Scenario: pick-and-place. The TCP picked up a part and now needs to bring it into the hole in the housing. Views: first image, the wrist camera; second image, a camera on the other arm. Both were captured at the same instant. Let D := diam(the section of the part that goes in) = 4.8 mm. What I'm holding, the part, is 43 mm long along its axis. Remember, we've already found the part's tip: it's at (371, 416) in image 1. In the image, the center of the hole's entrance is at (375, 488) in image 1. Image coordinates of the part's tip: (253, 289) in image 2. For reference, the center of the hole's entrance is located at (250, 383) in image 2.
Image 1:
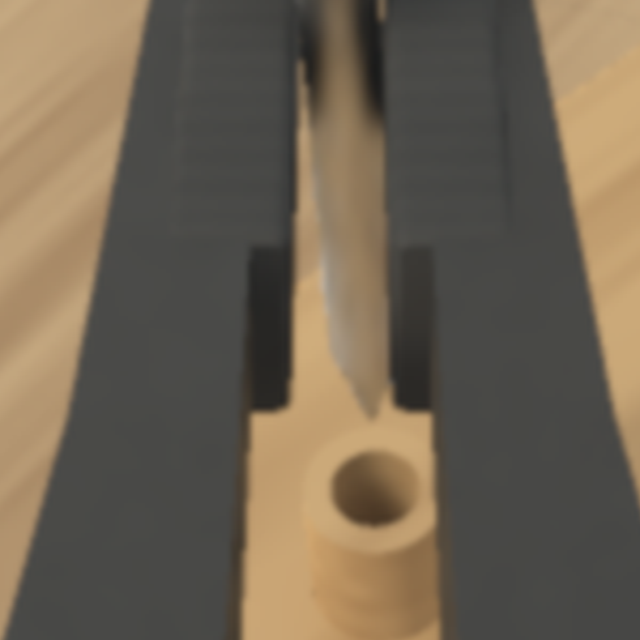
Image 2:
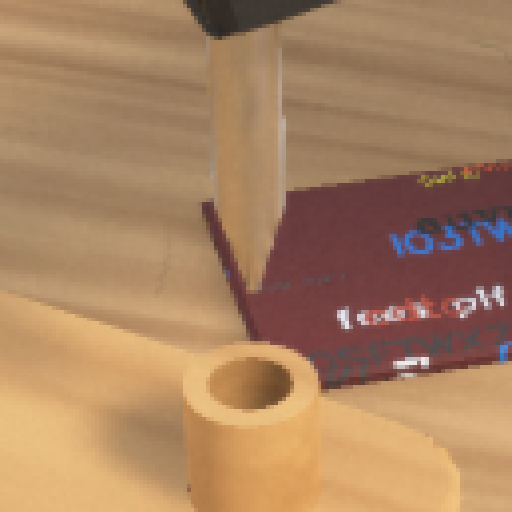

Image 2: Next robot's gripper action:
It's lined up and straight, so push it straight in.
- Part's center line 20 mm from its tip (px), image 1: (354, 199)
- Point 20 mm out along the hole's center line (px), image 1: (358, 282)
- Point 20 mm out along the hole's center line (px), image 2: (240, 145)
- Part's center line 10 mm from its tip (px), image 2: (248, 167)
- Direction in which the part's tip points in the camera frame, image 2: [-0.04, 0.76, 0.65]
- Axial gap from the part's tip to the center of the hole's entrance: 8 mm
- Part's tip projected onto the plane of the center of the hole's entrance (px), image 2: (256, 380)
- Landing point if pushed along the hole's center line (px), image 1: (378, 495)
